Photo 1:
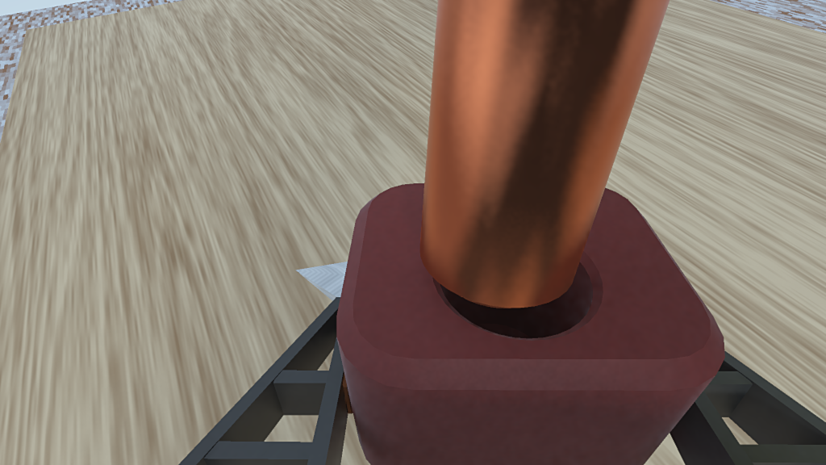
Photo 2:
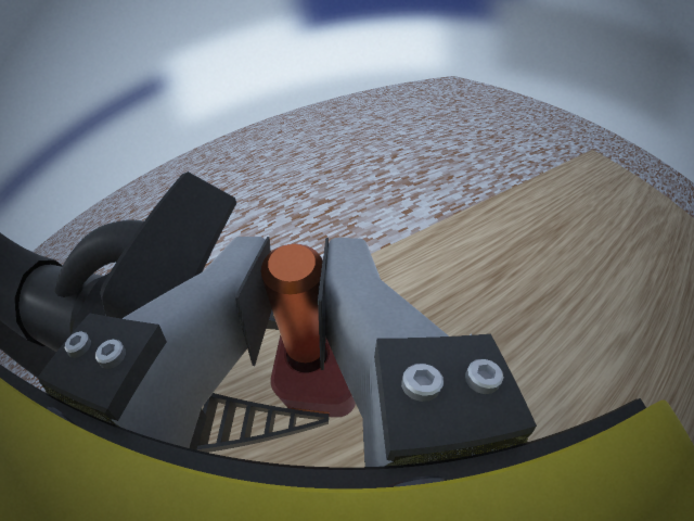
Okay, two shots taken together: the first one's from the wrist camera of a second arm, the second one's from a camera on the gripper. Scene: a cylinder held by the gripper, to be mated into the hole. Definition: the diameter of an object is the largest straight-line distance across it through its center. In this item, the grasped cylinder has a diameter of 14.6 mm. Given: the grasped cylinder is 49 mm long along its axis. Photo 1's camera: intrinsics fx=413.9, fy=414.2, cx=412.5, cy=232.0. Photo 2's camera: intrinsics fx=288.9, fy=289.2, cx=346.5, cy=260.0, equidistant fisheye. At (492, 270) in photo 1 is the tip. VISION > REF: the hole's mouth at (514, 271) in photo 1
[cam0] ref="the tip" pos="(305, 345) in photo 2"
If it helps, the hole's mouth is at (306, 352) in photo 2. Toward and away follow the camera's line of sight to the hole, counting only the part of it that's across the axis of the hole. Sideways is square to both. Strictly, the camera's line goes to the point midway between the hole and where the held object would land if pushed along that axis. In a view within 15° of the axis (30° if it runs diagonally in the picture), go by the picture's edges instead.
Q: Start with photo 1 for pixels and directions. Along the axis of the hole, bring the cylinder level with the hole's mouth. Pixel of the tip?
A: (491, 275)
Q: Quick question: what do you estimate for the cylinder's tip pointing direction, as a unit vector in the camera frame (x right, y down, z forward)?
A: [-0.05, 0.83, 0.55]
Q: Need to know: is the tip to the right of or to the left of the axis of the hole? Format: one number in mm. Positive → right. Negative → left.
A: -2.2
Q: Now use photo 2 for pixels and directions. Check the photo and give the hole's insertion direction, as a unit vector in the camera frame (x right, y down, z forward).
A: [0.04, 0.69, 0.73]
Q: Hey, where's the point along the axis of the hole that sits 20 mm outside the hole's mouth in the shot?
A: (296, 324)
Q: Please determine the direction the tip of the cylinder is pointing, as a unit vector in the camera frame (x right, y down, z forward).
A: [-0.05, 0.63, 0.77]
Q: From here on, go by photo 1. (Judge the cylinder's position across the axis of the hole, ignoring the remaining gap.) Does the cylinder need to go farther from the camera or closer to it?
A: Farther from the camera, by 1.2 mm.
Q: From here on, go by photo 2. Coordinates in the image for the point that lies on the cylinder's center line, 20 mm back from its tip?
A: (301, 320)
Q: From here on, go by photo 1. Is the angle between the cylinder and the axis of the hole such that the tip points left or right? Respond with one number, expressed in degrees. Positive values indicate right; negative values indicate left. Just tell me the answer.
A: -2
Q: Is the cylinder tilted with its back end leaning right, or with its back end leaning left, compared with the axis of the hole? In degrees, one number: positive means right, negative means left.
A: 2
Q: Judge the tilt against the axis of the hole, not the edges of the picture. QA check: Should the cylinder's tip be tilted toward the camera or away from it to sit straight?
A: The tip should be tilted 6° away from the camera.
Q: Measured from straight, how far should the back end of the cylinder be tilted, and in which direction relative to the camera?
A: 6°, toward the camera
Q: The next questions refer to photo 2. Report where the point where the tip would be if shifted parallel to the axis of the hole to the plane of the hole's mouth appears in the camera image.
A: (305, 346)
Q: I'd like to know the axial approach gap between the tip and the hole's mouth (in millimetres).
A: 0.7 mm
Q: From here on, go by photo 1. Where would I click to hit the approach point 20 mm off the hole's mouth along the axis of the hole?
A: (554, 67)
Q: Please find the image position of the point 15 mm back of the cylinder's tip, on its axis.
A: (522, 121)
